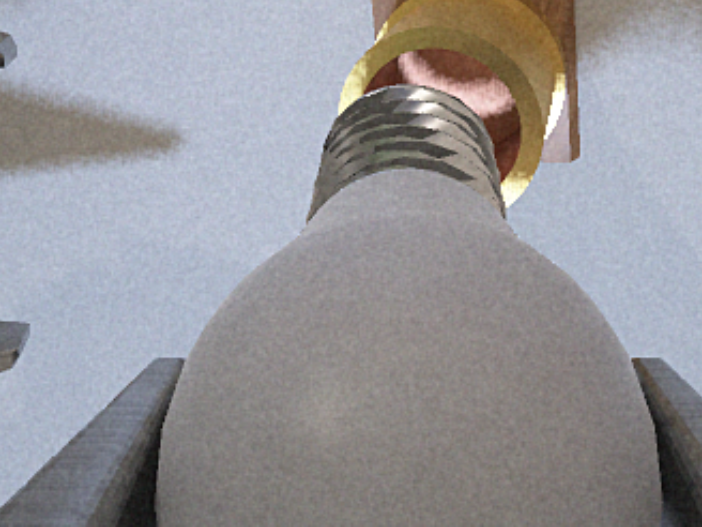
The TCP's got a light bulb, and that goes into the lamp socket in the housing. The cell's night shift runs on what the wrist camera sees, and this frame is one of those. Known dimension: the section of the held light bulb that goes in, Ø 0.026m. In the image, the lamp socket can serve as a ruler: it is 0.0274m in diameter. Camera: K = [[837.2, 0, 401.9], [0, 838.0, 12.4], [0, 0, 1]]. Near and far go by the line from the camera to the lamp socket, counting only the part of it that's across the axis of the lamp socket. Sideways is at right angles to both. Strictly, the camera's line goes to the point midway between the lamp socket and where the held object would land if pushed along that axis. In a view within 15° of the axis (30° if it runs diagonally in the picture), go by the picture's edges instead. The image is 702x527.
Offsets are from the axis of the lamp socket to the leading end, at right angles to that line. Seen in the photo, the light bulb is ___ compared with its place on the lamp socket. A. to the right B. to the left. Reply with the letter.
B
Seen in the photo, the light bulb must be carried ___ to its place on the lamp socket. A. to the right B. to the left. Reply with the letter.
A
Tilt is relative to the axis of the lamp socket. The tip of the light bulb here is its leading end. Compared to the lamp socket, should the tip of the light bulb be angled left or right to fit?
Right.
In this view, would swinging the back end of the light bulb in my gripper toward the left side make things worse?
No
